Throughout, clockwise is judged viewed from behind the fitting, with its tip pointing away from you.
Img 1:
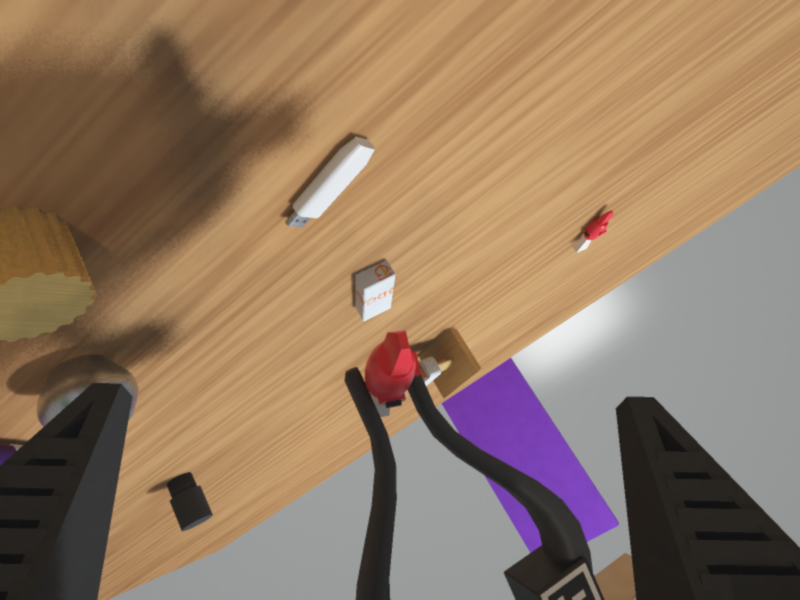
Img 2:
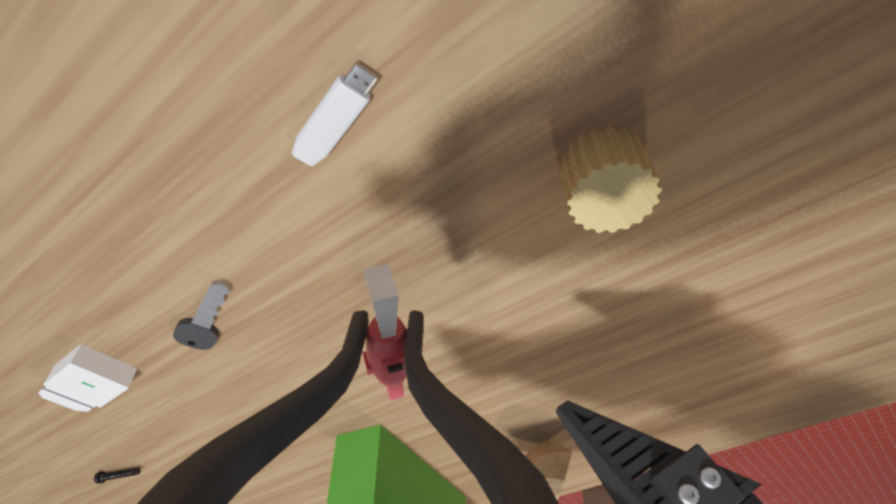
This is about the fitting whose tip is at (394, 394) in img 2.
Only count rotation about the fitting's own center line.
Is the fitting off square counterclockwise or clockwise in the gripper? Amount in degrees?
Counterclockwise, 17.8°
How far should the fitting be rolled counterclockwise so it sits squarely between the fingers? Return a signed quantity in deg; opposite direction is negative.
-17.8
